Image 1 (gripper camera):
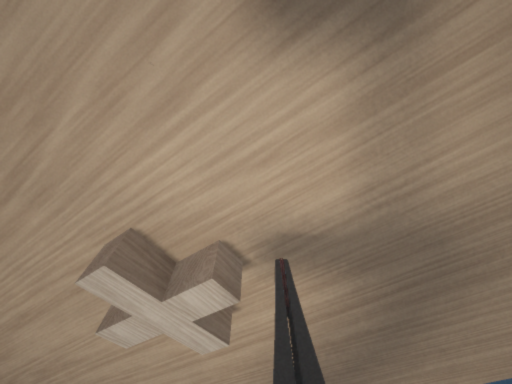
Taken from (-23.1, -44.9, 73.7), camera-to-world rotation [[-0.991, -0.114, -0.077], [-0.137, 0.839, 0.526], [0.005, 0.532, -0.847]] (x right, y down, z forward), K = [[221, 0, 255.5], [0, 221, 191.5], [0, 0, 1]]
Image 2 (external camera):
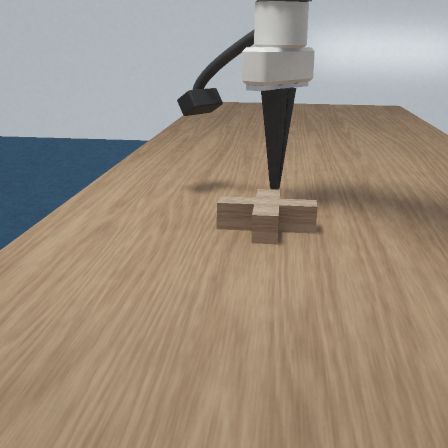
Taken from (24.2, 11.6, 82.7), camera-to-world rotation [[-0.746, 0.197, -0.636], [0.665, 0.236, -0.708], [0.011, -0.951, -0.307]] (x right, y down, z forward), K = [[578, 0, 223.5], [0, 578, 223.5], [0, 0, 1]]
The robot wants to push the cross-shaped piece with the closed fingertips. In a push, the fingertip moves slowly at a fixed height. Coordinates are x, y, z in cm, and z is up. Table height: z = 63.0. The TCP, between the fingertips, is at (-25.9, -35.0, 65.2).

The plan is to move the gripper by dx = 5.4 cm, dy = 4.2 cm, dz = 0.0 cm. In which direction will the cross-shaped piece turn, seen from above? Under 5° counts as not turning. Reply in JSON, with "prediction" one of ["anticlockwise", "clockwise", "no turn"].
{"prediction": "no turn"}
